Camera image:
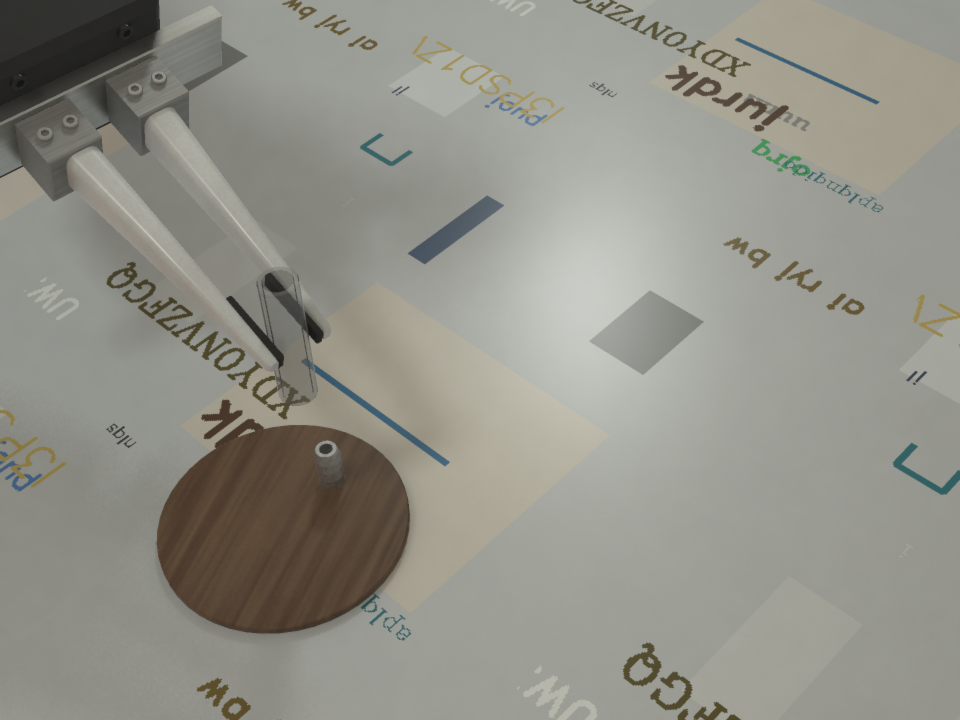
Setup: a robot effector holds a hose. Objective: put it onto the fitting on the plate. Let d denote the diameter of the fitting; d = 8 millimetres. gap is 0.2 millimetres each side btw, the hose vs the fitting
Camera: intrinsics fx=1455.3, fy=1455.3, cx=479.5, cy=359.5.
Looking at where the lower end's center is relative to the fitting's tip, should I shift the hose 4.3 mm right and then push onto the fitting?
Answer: Yes. It's already straight, so go ahead.
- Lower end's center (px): (298, 392)
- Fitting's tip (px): (325, 448)
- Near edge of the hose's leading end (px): (301, 406)
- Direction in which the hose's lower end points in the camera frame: [0.04, 0.69, 0.72]
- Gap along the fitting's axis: 26.3 mm
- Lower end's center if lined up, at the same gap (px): (313, 388)
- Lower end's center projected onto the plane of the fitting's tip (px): (311, 452)
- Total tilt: 1.2 degrees
